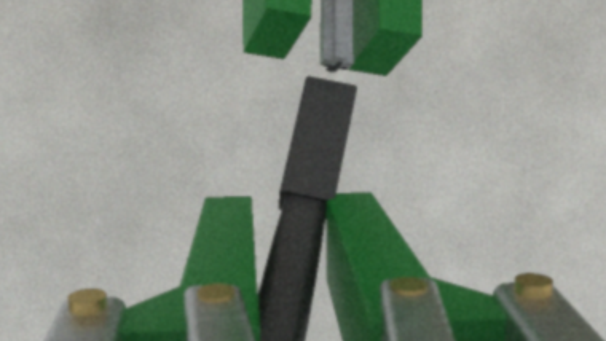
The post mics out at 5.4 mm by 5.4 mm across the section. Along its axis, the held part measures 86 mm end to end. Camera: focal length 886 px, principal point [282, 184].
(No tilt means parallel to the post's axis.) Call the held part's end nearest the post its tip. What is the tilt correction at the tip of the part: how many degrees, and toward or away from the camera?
3° toward the camera

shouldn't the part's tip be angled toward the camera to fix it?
yes

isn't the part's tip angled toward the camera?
no

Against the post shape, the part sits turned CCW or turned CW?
CCW

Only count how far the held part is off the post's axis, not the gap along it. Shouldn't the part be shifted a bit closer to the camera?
Yes

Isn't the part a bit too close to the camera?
No

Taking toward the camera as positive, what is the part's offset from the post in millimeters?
-7.6 mm

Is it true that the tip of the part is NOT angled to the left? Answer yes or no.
yes

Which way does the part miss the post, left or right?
left

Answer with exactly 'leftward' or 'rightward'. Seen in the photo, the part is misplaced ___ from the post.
leftward
